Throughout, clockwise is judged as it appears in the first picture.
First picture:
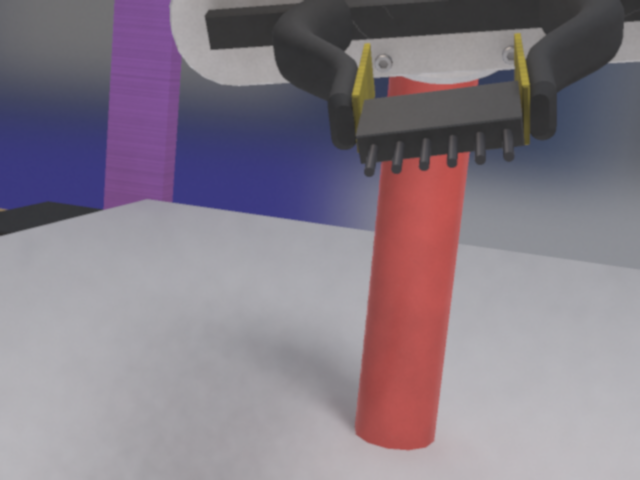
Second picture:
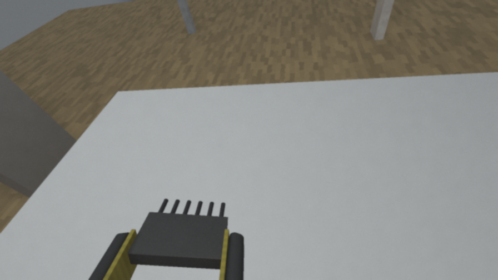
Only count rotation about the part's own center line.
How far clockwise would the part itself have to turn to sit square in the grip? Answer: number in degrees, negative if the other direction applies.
4
